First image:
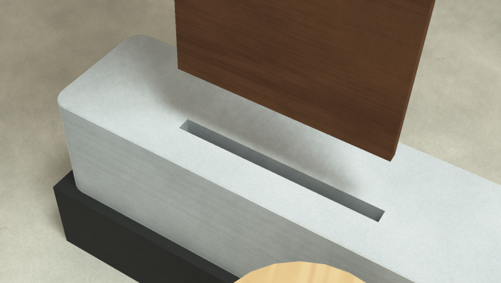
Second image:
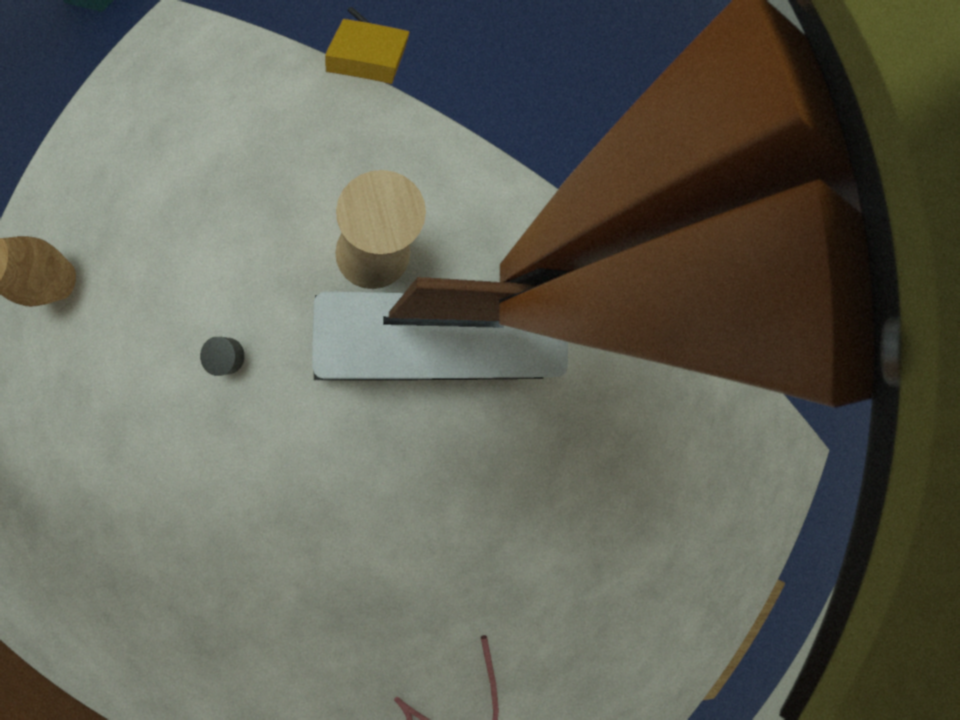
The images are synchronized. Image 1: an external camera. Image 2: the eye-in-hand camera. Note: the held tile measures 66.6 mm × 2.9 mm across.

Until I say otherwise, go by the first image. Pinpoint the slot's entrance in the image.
(276,167)
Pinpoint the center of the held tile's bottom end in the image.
(280,110)
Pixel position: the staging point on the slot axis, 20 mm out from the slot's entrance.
(281,119)
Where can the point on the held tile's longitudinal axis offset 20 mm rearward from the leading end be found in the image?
(285,52)
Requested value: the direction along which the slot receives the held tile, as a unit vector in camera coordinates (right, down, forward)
[-0.03, 0.70, 0.71]
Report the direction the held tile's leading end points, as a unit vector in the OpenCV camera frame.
[-0.03, 0.70, 0.71]
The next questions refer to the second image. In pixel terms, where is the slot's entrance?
(445,322)
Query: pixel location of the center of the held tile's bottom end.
(456,316)
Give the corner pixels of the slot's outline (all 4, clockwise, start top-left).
(382,316), (504,319), (503,328), (382,325)
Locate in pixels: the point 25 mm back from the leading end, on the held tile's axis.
(470,312)
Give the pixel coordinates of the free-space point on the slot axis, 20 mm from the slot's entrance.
(454,319)
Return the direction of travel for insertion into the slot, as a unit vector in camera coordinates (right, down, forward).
[-0.30, -0.02, 0.95]
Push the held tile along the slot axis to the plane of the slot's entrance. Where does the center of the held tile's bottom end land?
(445,320)
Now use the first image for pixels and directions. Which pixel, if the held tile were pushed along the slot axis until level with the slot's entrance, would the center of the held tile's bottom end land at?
(275,169)
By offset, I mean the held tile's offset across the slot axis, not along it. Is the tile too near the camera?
Yes
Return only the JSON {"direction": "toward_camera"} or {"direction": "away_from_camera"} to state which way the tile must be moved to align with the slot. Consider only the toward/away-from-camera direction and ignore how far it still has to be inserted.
{"direction": "away_from_camera"}
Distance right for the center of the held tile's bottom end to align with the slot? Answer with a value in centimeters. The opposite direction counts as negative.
0.05
